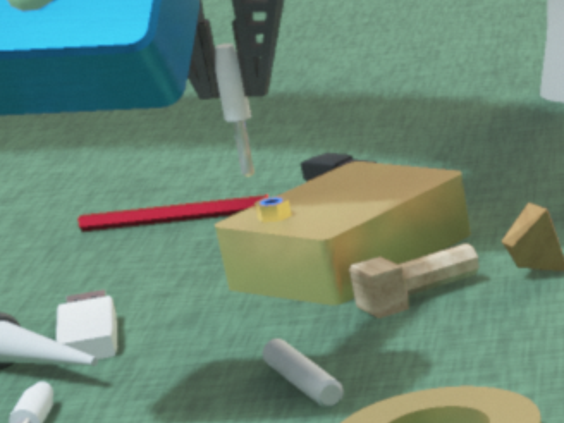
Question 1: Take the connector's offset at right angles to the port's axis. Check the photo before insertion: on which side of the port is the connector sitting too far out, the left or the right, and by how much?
The left, 5.3 mm
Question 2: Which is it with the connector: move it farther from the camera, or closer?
Move it closer to the camera, 7.4 mm.
